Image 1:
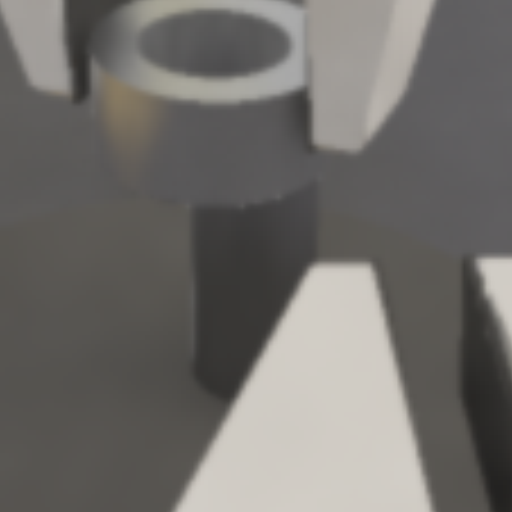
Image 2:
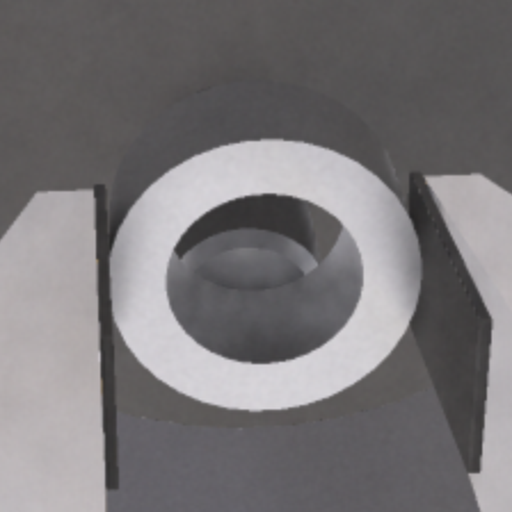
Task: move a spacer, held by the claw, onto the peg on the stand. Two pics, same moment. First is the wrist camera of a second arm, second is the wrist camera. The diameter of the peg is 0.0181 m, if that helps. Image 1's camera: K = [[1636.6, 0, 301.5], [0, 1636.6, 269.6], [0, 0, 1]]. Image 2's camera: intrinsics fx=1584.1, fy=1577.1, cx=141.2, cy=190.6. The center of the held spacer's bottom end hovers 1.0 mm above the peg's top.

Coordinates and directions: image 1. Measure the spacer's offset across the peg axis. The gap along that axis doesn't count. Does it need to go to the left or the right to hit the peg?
right

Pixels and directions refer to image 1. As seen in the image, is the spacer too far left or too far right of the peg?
Too far left

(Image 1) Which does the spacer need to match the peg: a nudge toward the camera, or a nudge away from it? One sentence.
It needs a nudge away from the camera.

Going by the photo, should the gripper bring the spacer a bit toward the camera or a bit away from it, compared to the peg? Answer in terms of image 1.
A bit away from the camera, 10.9 mm.

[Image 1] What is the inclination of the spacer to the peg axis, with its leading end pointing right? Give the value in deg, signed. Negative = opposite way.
0
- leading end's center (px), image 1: (213, 145)
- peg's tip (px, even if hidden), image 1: (256, 109)
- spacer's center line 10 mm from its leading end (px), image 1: (214, 75)
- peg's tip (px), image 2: (247, 308)
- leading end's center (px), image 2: (254, 212)
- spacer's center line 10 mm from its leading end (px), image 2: (261, 258)
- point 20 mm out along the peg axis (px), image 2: (259, 407)
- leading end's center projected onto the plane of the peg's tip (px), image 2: (253, 208)
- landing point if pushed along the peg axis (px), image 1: (213, 152)

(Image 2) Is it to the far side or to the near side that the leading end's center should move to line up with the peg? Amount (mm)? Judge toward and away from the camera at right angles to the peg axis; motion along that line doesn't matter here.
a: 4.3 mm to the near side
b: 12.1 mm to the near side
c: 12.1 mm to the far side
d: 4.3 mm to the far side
c

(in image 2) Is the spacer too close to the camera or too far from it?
Too close
